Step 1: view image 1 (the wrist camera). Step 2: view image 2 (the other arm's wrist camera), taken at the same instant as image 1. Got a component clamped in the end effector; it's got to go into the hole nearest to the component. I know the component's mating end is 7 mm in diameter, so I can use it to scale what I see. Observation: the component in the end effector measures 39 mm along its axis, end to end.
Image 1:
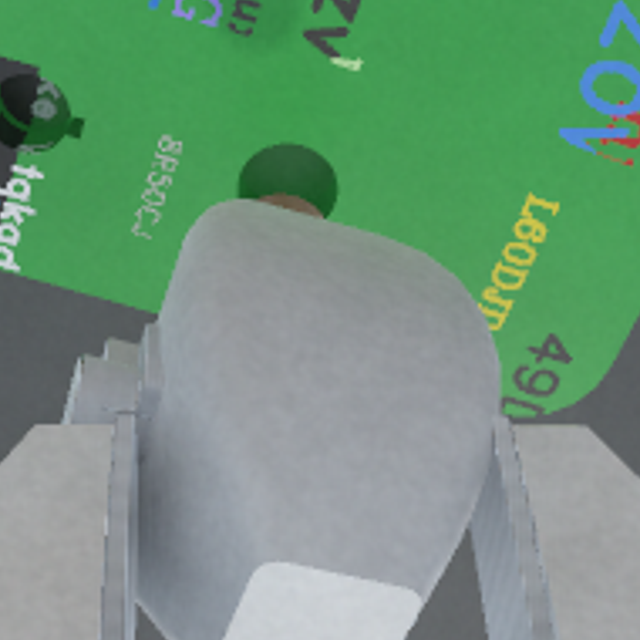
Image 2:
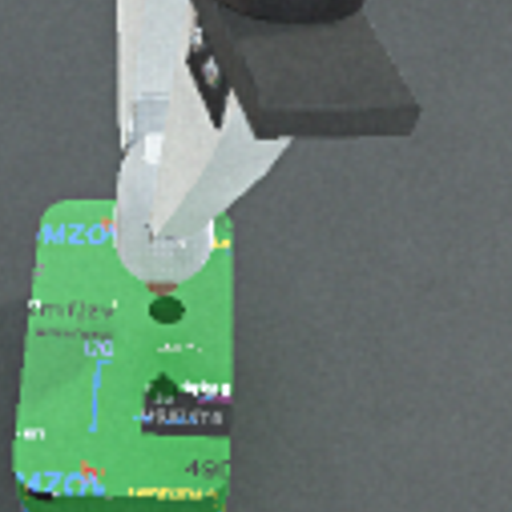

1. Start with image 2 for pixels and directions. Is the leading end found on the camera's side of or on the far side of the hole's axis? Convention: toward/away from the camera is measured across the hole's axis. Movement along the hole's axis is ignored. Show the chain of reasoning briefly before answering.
Image 2: leading end at (161, 283), hole at (166, 310)
Image 1: leading end at (279, 235), hole at (287, 189)
Let g be the gap along the axis, d the offset away from image 2's camera, and s the offset to the right in image 2
s ≈ -1.1 mm
In image 2 it looks 5.6 mm out along the axis: 0.59 g + 0.8 d = 5.6
In image 1 it looks -0.5 mm across the axis (right is positive): 0.96 d - 0.28 s = -0.5
Solving: g = 10.6 mm, d = -0.8 mm
=> camera's side
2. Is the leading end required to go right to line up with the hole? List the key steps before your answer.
Leading end at (161, 283), hole at (166, 310)
Gap along the axis ≈ 10.6 mm
Pushed straight in, it lands at (161, 313)
Its miss has a component of 5.2 px left
Scale that way ≈ 4.54 px/mm
Offset = 5.2 / 4.54 = 1.1 mm
=> yes
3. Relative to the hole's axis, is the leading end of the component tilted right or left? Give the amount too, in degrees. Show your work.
Leading end at (161, 283)
10 mm back along its center line: (163, 252)
If it were straight, that would be at (162, 254)
The difference has a component of 0.7 px right
At about 4.82 px/mm, that's 0.7 / 4.82 = 0.1 mm
Its tail end leans asin(0.1 / 10) = 1° that way, so its leading end points left
=> 1° left
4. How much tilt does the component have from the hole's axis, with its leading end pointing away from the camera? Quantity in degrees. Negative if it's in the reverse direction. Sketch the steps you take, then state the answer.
If it were straight, the component would be seen about 38° from end-on
It's seen about 42° from end-on
Its tail end leans 42 - 38 = 4° away from the camera, so its leading end points towards the camera
=> -4
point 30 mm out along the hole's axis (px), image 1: (282, 404)
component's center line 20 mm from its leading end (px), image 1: (294, 400)
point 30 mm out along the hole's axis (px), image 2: (168, 222)
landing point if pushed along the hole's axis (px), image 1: (281, 174)
